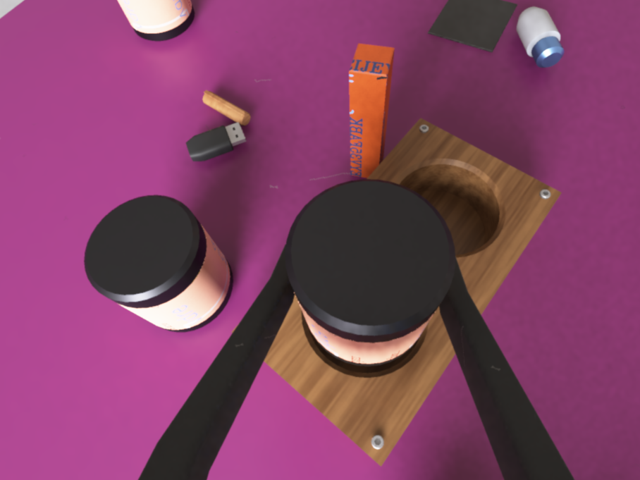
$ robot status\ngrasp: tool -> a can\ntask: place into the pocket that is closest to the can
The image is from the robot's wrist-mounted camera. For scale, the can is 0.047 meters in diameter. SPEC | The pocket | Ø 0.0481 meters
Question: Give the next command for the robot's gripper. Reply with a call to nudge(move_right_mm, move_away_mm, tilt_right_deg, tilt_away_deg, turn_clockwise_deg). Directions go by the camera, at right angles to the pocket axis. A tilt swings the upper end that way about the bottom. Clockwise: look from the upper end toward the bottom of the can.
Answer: nudge(0.0, -0.2, 0, 0, 0)
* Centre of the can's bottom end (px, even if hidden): [364, 304]
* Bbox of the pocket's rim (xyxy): [306, 256, 423, 372]
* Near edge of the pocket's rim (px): [359, 371]
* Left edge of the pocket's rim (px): [306, 305]
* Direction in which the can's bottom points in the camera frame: [0.08, 0.45, 0.89]
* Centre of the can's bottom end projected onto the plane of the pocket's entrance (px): [364, 310]
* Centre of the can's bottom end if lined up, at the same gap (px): [364, 305]
